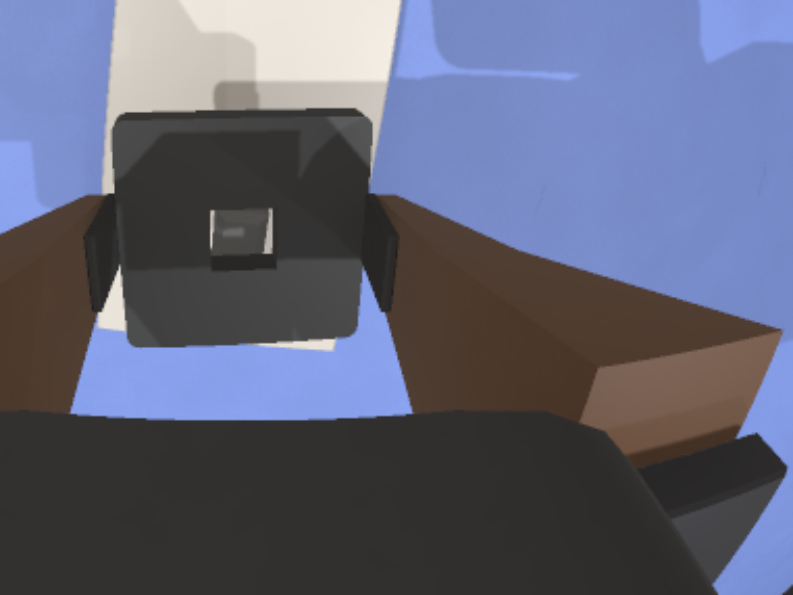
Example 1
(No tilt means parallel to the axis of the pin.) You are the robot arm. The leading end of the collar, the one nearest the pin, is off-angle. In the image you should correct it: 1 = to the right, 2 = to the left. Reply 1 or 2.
1
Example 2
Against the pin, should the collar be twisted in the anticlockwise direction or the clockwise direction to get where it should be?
clockwise
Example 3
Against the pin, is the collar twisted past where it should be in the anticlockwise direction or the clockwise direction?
anticlockwise
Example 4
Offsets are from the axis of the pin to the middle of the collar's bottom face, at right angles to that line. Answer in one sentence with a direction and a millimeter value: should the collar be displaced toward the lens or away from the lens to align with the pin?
It should be displaced 4.4 mm away from the lens.
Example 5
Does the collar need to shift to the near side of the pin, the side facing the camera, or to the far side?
far
